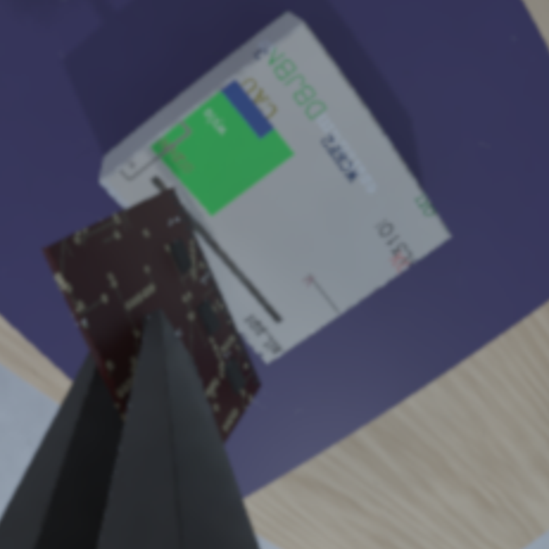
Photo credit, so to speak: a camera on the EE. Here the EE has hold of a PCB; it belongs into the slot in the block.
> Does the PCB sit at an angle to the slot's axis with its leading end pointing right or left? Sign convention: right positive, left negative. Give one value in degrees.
21
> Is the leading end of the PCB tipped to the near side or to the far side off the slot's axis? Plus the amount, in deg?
far side, 15°
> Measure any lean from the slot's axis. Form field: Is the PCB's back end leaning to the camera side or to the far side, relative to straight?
The back end leans 15° to the camera side.
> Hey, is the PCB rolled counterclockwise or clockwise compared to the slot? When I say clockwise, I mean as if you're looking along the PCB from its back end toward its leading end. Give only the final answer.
clockwise
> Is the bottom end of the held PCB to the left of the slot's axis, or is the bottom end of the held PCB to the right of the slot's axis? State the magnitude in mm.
left, 3 mm
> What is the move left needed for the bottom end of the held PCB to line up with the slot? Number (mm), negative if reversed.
-3
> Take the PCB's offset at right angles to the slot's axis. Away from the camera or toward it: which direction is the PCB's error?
Away from the camera.
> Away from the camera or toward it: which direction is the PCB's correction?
Toward the camera.
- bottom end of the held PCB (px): (216, 288)
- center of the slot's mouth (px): (220, 253)
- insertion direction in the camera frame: [0.00, -0.50, 0.87]
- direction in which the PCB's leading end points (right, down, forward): [0.40, -0.32, 0.86]
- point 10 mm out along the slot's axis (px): (225, 272)
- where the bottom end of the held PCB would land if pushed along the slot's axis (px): (212, 264)
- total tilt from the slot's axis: 25°
